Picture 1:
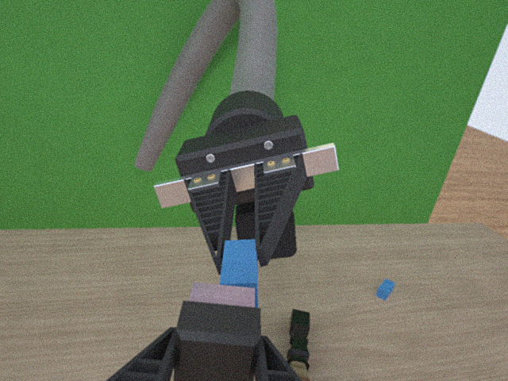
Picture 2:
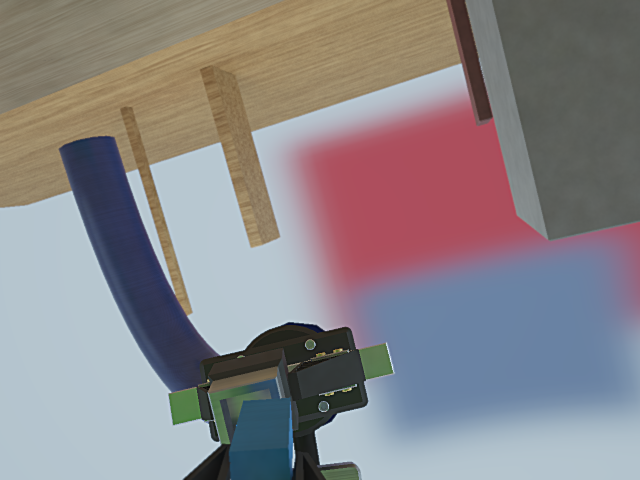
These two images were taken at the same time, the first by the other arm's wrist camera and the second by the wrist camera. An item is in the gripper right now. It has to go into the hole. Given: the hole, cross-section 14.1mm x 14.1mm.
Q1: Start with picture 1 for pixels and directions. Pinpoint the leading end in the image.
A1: (239, 298)
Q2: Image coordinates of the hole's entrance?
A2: (221, 308)
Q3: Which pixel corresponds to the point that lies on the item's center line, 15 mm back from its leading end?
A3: (240, 271)
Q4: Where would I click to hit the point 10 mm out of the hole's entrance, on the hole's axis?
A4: (223, 288)
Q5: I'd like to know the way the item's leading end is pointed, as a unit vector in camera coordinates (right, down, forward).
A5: [0.00, 0.42, -0.91]
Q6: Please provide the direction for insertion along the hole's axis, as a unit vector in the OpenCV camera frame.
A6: [0.00, 0.42, -0.91]
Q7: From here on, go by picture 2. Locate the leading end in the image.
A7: (268, 422)
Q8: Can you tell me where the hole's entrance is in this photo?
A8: (250, 418)
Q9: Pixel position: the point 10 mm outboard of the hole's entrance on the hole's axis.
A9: (246, 434)
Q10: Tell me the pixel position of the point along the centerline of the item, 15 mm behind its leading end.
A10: (264, 449)
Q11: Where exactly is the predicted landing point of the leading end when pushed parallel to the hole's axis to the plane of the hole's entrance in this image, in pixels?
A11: (269, 412)
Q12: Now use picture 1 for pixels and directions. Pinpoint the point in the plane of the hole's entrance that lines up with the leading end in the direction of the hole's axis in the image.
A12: (238, 311)
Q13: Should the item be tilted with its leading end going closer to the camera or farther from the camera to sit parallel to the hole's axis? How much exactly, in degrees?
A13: 0 deg
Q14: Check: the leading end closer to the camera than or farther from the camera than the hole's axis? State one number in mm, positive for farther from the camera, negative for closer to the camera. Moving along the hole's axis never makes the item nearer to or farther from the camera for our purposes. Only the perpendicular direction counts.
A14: +0.6
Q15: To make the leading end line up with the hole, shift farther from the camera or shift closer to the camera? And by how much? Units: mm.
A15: 0.6 mm closer
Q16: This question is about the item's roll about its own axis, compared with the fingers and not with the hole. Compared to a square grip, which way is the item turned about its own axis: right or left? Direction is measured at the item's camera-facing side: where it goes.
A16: right
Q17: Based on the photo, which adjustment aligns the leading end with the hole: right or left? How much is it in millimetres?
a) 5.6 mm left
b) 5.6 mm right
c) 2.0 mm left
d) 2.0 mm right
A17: a
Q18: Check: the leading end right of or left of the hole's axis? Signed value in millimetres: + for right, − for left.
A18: +5.6
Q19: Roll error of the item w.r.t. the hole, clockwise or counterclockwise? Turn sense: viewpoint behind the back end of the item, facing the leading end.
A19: clockwise
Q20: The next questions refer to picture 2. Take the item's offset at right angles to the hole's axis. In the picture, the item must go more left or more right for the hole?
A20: More left
